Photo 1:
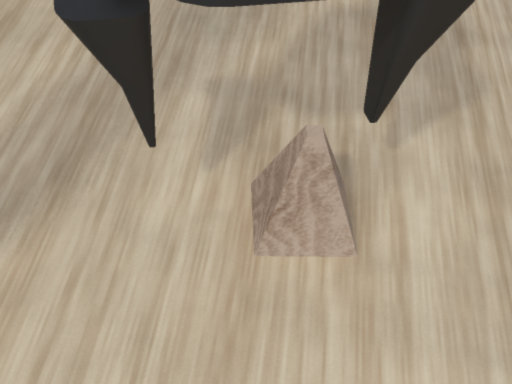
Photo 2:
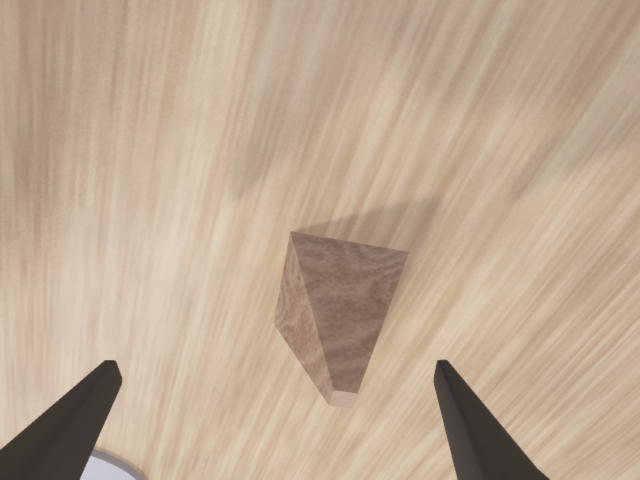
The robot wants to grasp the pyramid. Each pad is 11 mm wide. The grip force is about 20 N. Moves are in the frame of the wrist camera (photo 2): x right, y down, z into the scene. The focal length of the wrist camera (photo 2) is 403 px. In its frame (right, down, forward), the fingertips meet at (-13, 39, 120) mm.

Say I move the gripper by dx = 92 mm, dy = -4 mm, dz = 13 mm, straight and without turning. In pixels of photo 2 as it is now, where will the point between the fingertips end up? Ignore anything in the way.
(560, 346)

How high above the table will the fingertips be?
37 mm

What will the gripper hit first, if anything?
The pyramid

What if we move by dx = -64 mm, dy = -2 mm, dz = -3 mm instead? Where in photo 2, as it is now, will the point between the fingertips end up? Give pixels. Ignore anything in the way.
(53, 367)

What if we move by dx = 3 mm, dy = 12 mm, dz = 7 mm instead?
(288, 401)

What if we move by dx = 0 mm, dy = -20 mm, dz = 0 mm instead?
(276, 301)

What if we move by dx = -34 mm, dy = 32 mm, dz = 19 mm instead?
(184, 444)

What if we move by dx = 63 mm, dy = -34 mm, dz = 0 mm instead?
(489, 255)
